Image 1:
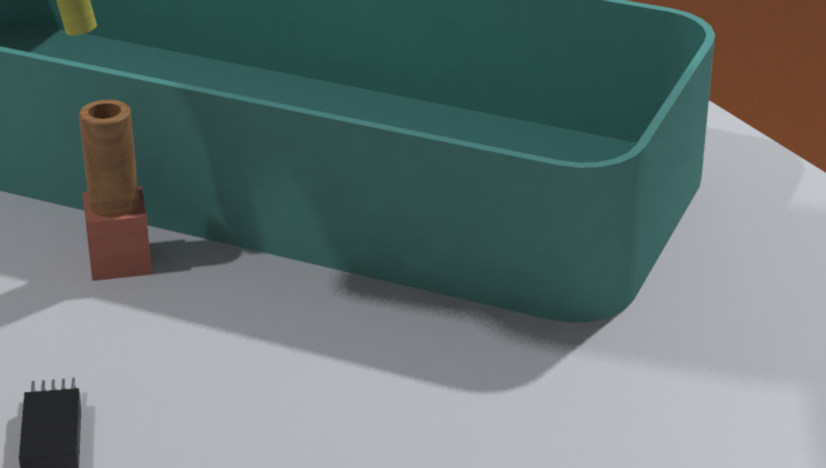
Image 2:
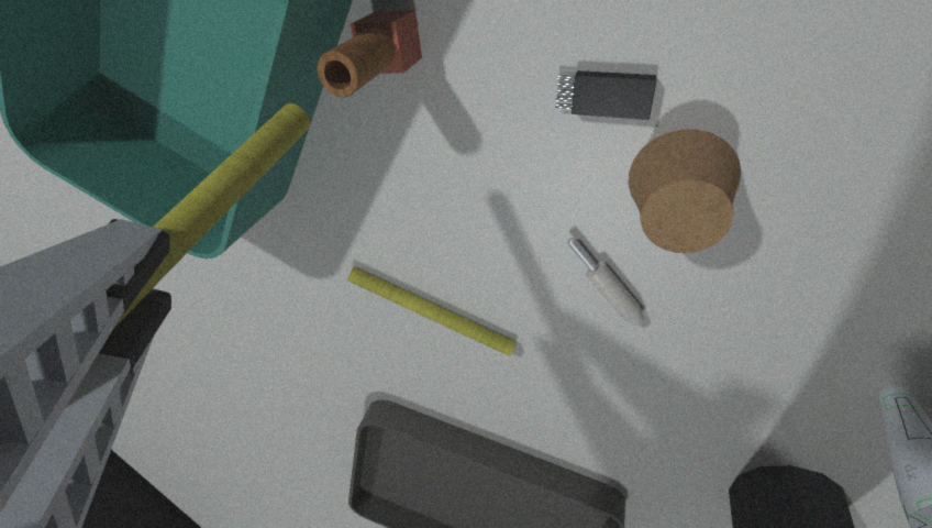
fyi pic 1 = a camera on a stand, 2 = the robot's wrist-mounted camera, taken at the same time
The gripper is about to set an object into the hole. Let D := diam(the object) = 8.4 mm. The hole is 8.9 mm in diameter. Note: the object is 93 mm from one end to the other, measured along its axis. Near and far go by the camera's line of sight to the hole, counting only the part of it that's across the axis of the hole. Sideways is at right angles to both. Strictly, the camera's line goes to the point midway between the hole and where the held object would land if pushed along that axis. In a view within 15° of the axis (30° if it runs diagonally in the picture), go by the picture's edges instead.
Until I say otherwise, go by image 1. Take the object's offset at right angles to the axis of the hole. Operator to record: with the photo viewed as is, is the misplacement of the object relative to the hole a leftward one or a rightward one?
Leftward
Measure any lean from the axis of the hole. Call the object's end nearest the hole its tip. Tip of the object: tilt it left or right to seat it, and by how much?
Left by 9°
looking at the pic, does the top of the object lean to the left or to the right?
left
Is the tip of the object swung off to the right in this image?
Yes.
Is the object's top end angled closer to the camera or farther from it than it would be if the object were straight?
It's angled farther from the camera.
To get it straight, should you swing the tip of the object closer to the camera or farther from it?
farther
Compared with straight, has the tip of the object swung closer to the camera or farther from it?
closer
